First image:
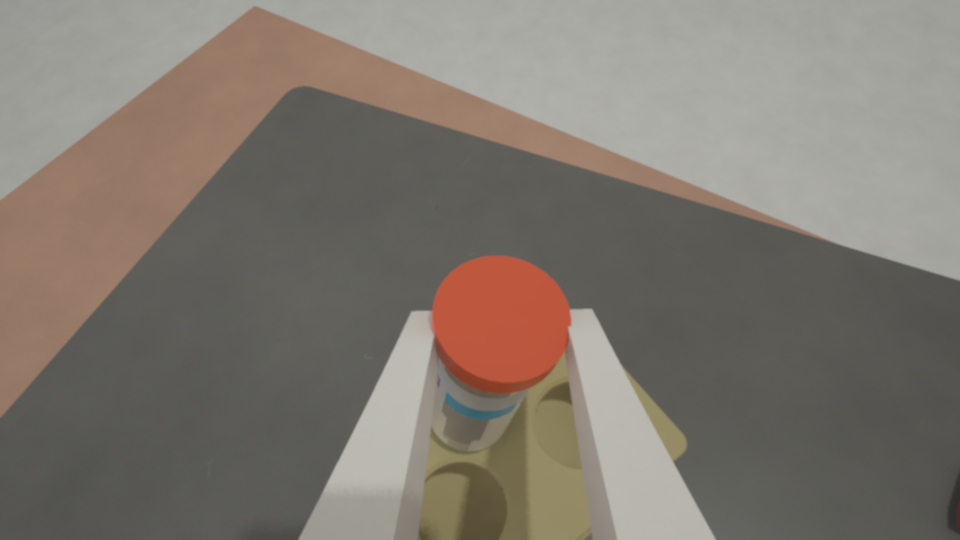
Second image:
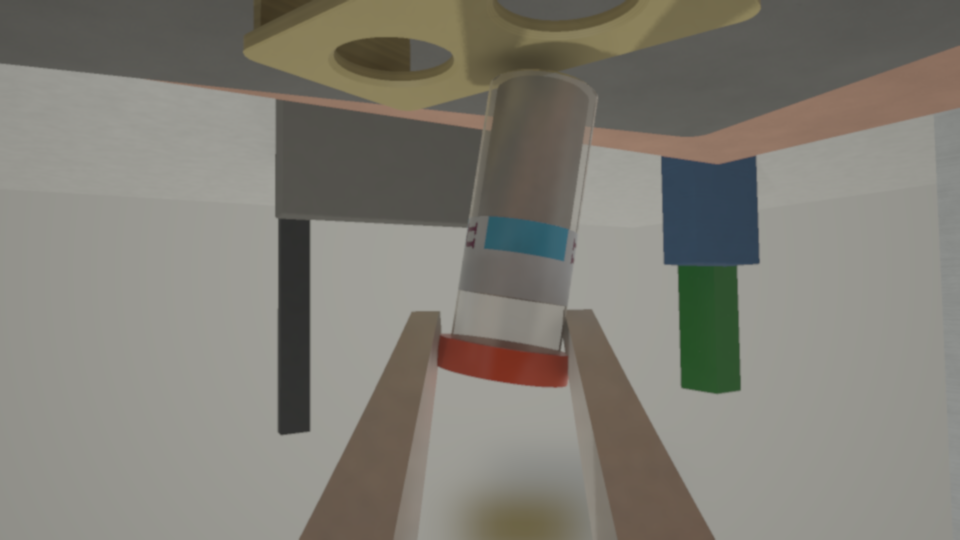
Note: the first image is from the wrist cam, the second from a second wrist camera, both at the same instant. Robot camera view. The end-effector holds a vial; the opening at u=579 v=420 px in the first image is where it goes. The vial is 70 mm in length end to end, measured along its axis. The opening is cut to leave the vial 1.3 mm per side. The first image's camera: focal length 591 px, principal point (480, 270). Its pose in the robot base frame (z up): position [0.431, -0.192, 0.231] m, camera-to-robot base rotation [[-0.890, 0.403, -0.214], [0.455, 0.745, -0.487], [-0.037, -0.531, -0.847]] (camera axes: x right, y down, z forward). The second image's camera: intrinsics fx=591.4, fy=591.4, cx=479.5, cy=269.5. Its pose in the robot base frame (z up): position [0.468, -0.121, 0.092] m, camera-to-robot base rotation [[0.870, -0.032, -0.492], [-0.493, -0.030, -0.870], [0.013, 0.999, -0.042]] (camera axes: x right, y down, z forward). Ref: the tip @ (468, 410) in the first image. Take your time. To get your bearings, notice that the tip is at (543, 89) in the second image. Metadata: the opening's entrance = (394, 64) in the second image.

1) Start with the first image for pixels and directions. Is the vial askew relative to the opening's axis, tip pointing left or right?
Left
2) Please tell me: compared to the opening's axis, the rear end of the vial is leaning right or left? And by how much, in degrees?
Right, 10°
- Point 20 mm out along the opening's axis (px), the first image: (586, 400)
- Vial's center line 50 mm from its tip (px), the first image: (490, 350)
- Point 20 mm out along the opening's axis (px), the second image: (395, 145)
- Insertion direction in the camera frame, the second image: [-0.01, -1.00, 0.04]
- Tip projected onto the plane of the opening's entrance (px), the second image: (543, 63)
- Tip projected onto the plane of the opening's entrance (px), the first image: (469, 417)
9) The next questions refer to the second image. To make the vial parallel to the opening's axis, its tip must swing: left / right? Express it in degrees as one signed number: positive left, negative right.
9
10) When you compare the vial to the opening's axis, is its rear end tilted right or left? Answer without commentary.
Left
